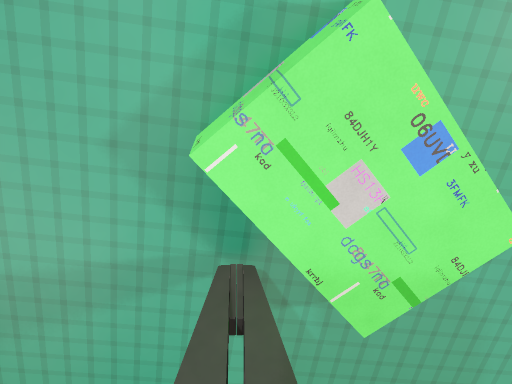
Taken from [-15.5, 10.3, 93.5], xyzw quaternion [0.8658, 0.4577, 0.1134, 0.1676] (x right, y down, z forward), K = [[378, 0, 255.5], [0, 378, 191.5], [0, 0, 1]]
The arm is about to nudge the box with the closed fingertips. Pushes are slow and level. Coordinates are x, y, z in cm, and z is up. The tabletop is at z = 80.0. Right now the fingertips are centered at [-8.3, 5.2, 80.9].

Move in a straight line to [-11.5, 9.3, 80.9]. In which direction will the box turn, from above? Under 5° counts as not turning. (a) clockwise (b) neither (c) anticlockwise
a
